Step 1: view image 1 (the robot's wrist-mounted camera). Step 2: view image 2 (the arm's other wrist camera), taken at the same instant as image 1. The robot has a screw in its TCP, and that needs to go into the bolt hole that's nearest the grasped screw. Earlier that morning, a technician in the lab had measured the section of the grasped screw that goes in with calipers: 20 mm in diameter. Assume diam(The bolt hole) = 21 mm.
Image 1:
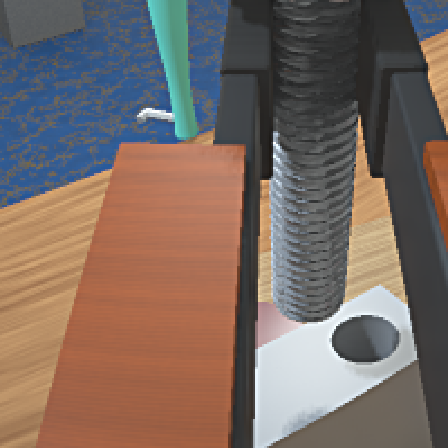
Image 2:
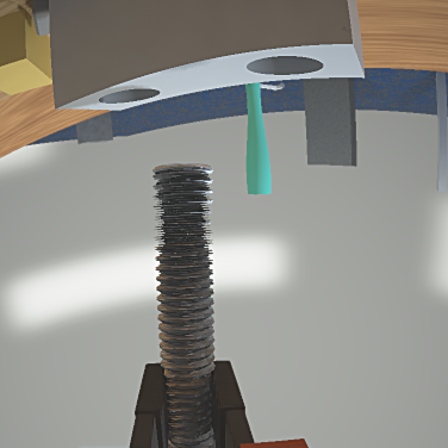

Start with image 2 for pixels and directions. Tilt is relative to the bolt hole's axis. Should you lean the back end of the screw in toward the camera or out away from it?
away

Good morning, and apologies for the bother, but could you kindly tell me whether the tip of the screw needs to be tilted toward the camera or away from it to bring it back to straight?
Toward

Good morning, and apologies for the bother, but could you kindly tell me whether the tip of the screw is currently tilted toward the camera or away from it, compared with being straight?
Away

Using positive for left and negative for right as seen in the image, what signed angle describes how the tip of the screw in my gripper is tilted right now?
-5°

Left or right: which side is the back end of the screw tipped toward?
Left

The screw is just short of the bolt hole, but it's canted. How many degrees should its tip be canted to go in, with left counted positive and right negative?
+5°

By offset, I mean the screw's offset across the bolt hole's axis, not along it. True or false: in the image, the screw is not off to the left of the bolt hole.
True

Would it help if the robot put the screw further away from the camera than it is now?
Yes

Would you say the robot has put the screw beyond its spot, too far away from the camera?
No
